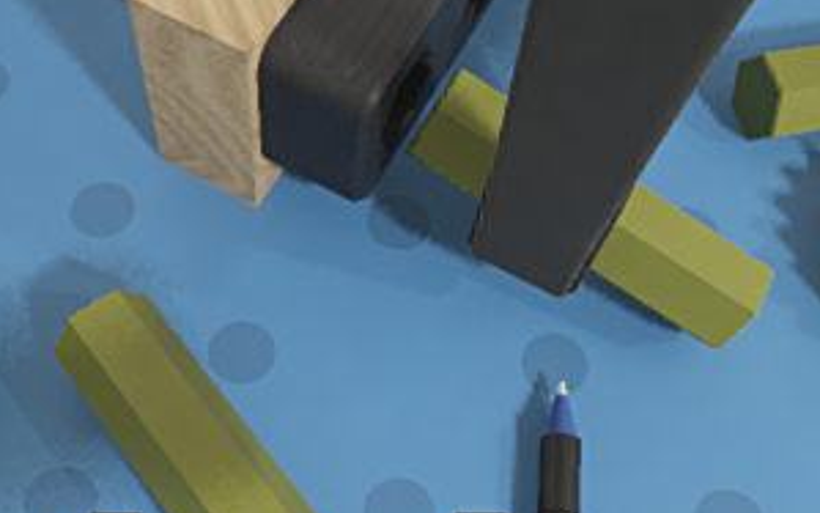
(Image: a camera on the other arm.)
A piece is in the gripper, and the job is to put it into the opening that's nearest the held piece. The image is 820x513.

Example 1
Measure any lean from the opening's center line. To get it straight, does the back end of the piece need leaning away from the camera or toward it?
Toward the camera

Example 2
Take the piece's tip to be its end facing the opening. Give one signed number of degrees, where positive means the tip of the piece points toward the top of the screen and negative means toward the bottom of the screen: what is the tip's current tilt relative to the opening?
7

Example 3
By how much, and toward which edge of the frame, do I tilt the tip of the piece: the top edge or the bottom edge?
7° toward the bottom edge
